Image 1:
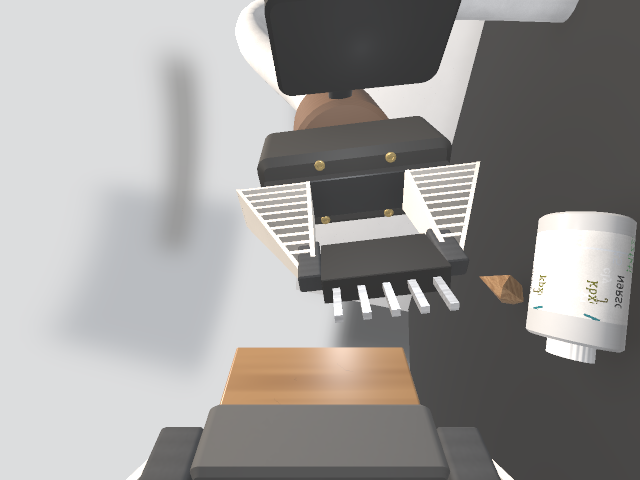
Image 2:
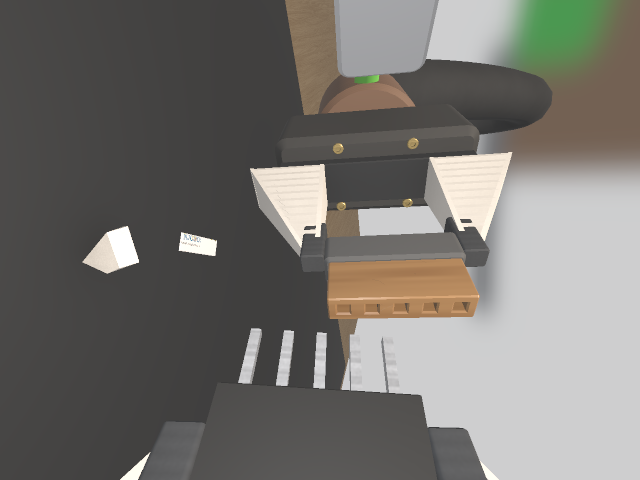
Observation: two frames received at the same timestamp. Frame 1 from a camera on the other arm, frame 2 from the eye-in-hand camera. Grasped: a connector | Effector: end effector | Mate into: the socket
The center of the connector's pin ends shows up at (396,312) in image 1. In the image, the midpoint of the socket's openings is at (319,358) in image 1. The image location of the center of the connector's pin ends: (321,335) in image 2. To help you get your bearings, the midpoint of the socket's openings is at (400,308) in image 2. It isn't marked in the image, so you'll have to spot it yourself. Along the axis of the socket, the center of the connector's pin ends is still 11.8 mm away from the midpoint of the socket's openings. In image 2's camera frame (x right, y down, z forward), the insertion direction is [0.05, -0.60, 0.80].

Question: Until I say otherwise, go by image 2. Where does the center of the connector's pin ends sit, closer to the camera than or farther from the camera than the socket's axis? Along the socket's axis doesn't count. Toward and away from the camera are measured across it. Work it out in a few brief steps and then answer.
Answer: Image 2: leading end at (321,335), socket at (400,308)
Image 1: leading end at (396,312), socket at (319,358)
Let g be the gap along the axis, d the offset away from image 2's camera, and s the offset to the right in image 2
s ≈ -21.0 mm
In image 2 it looks 3.5 mm out along the axis: 0.77 g + 0.63 d + 0.1 s = 3.5
In image 1 it looks 11.9 mm out along the axis: 0.76 g - 0.65 d + 0.03 s = 11.9
Solving: g = 11.8 mm, d = -5.5 mm
So: Closer

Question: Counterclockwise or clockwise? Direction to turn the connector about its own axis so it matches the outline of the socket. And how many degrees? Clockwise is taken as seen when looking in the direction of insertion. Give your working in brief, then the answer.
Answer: Across its leading end, its midline runs from (251,330) to (391,339)
Matched to the socket, that would run from (253,335) to (392,334)
So it's rolled about 8° clockwise
So: 8 deg counterclockwise

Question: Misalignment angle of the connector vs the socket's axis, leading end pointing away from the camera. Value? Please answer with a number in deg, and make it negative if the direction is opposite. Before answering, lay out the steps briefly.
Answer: Leading end at (321,335)
20 mm back along its center line: (317,426)
If it were straight, that would be at (316,422)
The difference has a component of 4.3 px farther from the camera
At about 2.37 px/mm, that's 4.3 / 2.37 = 1.8 mm
Its tail end leans asin(1.8 / 20) = 5° that way, so its leading end points closer to the camera
So: -5

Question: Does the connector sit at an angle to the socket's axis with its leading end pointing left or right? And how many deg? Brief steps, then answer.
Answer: Leading end at (321,335)
20 mm back along its center line: (317,426)
If it were straight, that would be at (316,422)
The difference has a component of 0.9 px left
At about 5.05 px/mm, that's 0.9 / 5.05 = 0.2 mm
Its tail end leans asin(0.2 / 20) = 1° that way, so its leading end points right
So: 1 deg right

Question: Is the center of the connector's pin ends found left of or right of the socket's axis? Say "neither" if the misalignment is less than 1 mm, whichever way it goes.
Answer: Left

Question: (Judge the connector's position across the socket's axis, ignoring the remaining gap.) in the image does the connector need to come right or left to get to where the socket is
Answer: right

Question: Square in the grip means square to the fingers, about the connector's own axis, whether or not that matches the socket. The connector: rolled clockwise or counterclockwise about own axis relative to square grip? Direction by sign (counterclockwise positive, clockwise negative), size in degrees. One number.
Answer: -1
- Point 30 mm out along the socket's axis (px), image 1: (319,286)
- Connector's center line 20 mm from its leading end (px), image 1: (383,276)
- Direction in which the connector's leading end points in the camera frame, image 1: [0.00, 0.39, -0.92]
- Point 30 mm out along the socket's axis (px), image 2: (424,424)
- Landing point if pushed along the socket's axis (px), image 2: (323,299)
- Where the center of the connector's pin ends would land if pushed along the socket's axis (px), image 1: (406,345)
